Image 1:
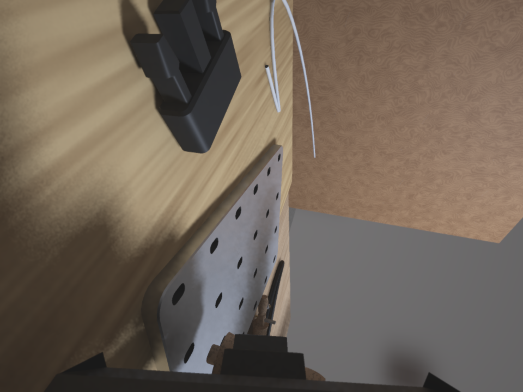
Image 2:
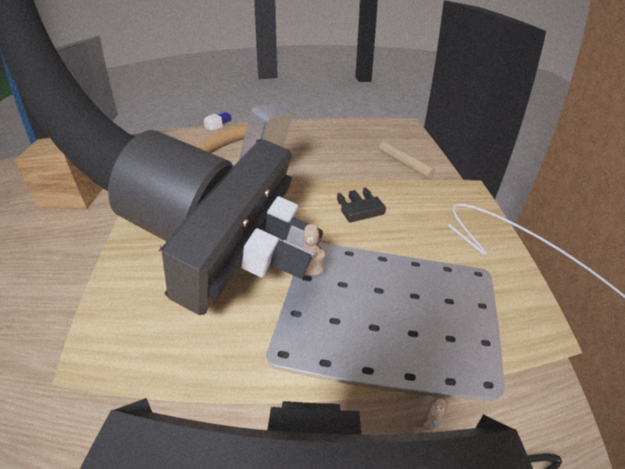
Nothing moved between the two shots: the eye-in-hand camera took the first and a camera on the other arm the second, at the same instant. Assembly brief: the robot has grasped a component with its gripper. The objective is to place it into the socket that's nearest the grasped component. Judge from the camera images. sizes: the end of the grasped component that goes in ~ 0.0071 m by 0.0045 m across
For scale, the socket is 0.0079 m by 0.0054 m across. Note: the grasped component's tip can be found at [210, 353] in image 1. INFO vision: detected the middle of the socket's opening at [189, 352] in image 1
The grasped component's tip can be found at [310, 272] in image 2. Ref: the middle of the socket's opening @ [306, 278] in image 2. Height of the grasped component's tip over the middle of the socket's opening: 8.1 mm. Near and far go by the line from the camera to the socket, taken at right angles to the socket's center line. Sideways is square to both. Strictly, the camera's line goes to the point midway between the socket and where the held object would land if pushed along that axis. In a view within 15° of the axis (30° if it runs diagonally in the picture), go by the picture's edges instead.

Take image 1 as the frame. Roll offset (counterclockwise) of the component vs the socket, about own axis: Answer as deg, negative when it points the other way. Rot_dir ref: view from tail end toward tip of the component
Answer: 7.8

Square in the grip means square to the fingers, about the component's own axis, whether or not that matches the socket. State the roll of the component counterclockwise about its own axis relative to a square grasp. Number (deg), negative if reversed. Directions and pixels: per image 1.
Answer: 13.6
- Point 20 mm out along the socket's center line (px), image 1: [235, 368]
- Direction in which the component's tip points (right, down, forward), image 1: [-0.96, -0.15, 0.24]
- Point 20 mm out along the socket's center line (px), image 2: [306, 260]
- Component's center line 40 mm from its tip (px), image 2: [311, 233]
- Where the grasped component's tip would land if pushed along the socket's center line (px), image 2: [310, 279]
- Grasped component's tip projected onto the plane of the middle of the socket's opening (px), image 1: [192, 347]

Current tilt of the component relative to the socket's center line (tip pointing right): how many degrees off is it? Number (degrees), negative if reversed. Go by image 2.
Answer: -0.9
